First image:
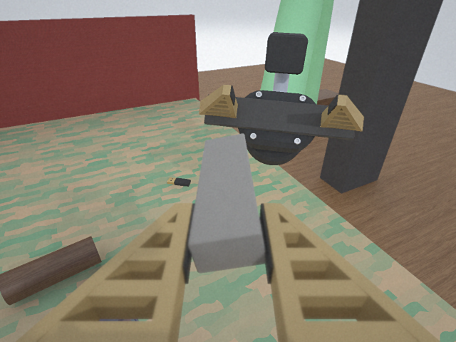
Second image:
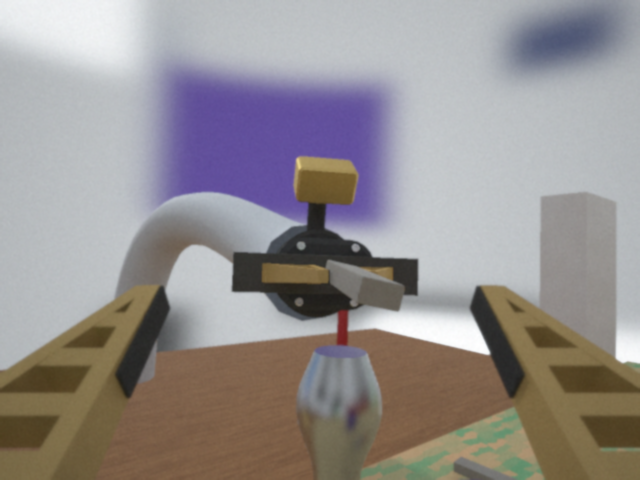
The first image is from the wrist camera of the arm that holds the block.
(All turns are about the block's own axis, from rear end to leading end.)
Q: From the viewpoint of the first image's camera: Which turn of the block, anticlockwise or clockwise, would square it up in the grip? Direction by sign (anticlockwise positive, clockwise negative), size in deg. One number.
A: -11

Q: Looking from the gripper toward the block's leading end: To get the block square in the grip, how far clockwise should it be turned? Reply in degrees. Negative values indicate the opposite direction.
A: +11

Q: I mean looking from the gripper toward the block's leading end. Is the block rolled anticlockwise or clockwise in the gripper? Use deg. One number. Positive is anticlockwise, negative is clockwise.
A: +11

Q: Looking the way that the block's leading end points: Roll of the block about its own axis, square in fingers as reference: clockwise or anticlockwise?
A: anticlockwise

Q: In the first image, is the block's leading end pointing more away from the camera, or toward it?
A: away
